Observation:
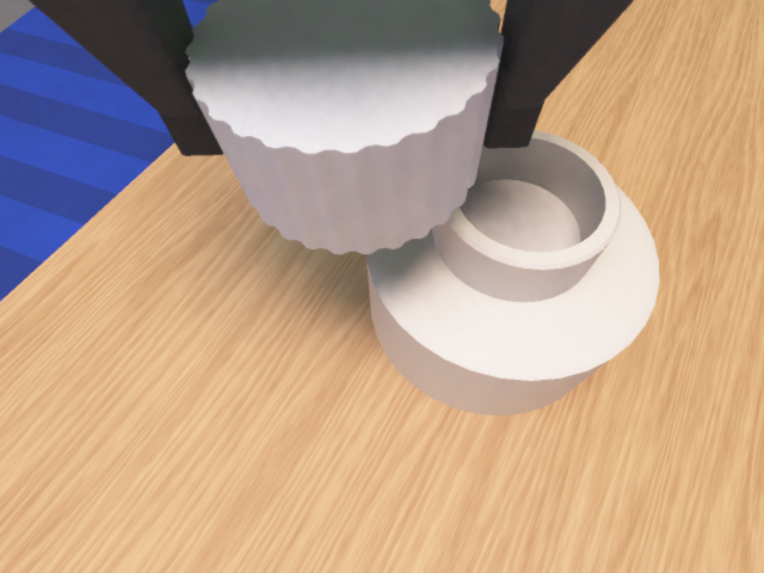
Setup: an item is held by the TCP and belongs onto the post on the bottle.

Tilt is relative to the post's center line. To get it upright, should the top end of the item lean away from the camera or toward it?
away
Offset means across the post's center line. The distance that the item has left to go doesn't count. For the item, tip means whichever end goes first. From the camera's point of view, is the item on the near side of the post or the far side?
The near side.
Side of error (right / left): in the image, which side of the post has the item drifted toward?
Left
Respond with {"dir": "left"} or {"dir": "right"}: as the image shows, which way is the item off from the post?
{"dir": "left"}
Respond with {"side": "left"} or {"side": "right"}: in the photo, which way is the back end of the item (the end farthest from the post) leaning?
{"side": "left"}
